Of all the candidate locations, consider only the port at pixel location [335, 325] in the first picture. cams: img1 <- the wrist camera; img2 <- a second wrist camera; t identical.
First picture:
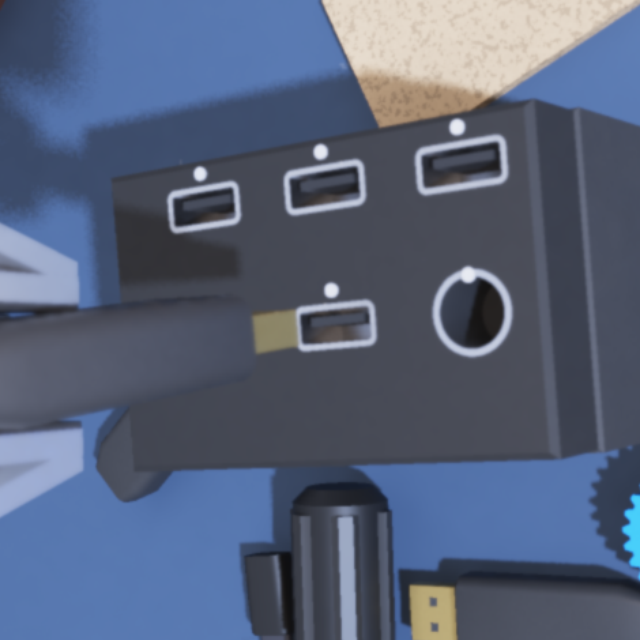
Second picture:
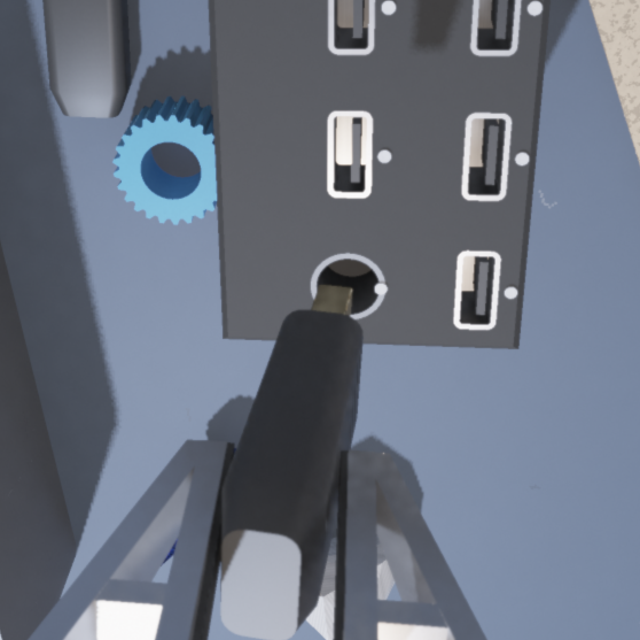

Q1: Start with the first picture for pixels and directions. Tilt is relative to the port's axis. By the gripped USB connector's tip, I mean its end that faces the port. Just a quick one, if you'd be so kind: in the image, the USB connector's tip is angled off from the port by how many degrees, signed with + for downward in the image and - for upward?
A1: -5°
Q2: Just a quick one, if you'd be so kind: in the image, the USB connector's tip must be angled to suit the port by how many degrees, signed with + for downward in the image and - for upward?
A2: +5°
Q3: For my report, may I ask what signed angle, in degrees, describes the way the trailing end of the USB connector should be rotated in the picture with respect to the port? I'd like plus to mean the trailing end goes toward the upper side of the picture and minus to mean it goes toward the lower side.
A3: +5°
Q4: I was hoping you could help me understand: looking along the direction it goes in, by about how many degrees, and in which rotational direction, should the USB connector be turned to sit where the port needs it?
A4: 3° counterclockwise
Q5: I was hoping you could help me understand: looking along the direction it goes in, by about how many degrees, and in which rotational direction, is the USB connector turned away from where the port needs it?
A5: 3° clockwise
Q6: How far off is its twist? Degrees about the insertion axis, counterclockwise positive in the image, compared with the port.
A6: -3
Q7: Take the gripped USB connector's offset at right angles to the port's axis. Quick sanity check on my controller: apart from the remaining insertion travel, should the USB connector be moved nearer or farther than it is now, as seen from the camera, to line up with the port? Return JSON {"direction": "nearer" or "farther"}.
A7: {"direction": "farther"}
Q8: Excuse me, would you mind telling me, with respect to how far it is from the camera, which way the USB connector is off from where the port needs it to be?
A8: Too near the camera
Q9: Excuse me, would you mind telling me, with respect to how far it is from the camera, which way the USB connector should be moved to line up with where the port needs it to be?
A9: Farther from the camera
